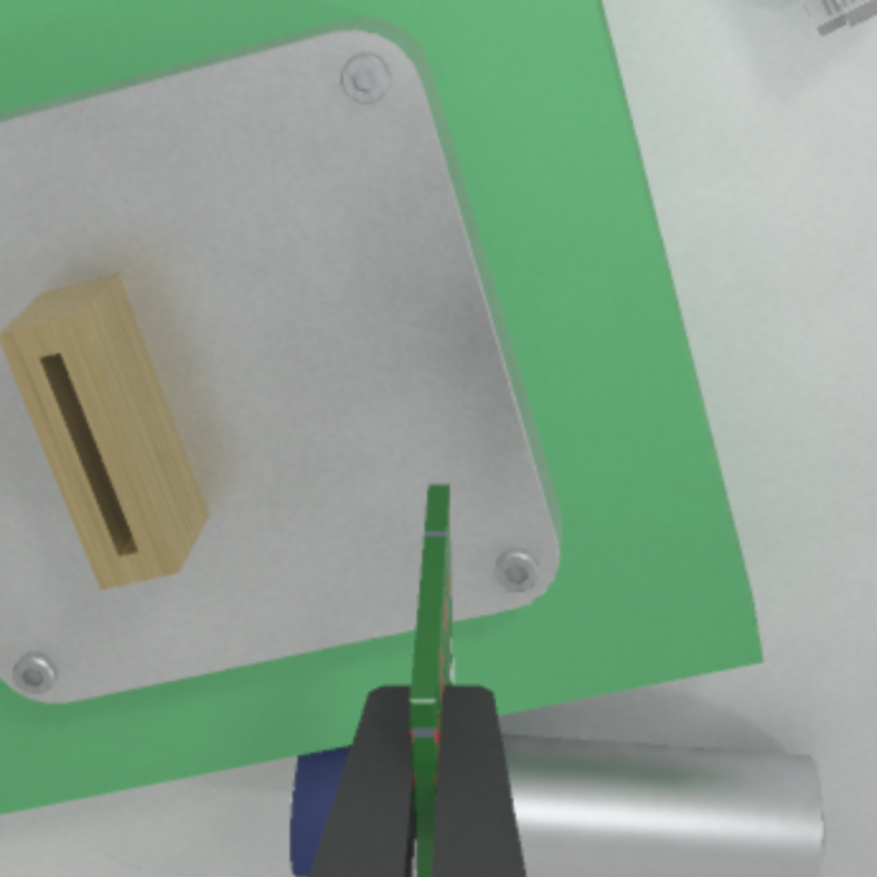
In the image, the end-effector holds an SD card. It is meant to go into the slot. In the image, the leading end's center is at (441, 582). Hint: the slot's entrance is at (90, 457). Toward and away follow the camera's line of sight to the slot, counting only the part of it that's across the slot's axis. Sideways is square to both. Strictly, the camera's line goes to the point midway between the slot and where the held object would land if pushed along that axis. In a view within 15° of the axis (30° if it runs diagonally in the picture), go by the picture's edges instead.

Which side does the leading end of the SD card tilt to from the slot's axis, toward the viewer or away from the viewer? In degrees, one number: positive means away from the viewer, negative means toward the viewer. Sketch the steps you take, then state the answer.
Leading end at (441, 582)
30 mm back along its center line: (427, 794)
If it were straight, that would be at (404, 759)
The difference has a component of 25.4 px away from the viewer
At about 9.97 px/mm, that's 25.4 / 9.97 = 2.5 mm
Its rear end leans asin(2.5 / 30) = 5° that way, so its leading end points toward the viewer
=> -5
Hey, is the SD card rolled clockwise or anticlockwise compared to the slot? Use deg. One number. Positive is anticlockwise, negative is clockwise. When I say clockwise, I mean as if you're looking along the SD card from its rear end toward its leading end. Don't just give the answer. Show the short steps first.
Across its leading end, its midline runs from (431, 582) to (451, 582)
Matched to the slot, that would run from (431, 584) to (451, 580)
So it's rolled about 16° clockwise
=> -16
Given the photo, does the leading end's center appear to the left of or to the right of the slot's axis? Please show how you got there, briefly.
Leading end at (441, 582), slot at (90, 457)
Gap along the axis ≈ 10.2 mm
Pushed straight in, it lands at (451, 535)
Its miss has a component of 360.6 px to the right
Scale that way ≈ 9.29 px/mm
Offset = 360.6 / 9.29 = 38.8 mm
=> Right
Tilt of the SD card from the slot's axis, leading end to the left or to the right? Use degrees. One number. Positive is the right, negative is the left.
-6
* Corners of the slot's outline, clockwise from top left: (39, 357), (60, 352), (139, 552), (118, 556)
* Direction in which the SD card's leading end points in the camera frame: [0.00, -0.46, 0.89]
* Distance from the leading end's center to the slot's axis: 39.9 mm
